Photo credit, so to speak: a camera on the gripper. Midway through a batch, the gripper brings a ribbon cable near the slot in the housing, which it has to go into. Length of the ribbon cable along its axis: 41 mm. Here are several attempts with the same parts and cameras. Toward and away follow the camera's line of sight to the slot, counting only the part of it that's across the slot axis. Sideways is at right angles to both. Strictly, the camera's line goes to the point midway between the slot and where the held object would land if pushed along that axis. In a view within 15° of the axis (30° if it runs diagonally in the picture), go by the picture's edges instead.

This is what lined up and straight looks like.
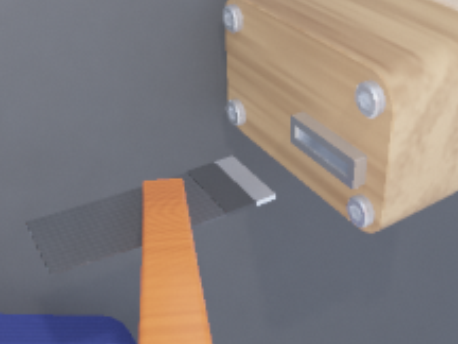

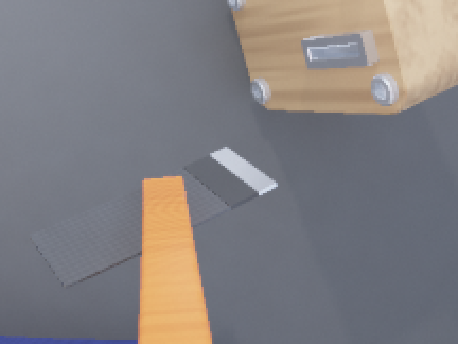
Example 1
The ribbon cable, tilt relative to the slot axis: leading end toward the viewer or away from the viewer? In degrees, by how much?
Away, 1°

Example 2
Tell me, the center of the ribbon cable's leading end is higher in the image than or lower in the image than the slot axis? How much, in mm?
Lower, 15 mm

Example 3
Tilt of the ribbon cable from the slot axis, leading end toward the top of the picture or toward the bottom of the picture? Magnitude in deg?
Up, 4°

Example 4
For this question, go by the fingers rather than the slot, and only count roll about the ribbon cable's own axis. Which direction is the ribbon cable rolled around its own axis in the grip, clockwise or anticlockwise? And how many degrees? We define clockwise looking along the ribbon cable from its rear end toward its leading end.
Clockwise, 1°
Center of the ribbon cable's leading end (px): (250,165)
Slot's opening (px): (332,52)
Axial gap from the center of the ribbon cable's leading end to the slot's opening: 27 mm

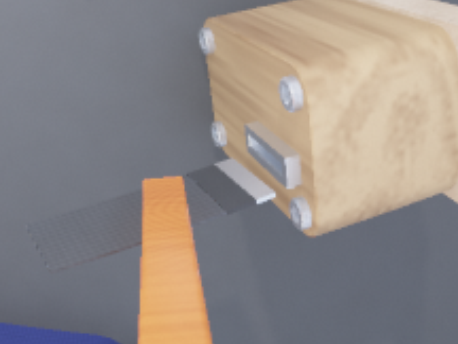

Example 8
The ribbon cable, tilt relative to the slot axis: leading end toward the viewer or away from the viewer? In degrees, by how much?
Away, 8°

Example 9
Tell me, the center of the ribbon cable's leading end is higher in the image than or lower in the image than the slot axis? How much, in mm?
Lower, 3 mm

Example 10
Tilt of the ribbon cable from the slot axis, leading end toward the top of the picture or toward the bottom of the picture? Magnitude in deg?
Up, 4°

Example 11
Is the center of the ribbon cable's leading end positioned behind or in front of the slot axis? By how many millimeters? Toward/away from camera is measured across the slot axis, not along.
In front, 8 mm

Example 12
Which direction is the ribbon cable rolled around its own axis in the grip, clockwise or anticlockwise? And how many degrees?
Anticlockwise, 3°
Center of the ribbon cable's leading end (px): (253,176)
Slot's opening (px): (264,155)
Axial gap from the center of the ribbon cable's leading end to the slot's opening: 6 mm

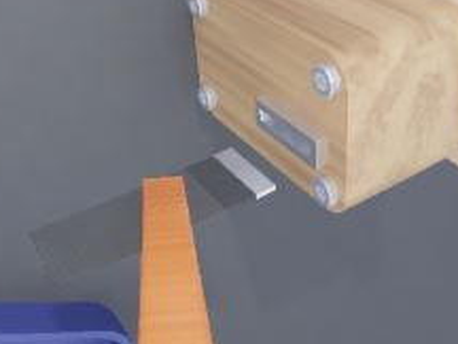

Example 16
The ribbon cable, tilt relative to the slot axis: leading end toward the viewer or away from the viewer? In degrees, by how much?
Toward, 1°

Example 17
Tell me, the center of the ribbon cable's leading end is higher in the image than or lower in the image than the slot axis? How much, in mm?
Lower, 4 mm

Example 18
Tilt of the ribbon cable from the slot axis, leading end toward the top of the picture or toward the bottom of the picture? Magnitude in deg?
Up, 2°

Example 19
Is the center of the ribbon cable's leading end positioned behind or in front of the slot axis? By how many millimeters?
In front, 4 mm

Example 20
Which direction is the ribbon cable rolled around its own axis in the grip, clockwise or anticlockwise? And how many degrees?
0°
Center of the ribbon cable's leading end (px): (252,167)
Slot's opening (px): (284,132)
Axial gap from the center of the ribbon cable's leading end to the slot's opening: 11 mm
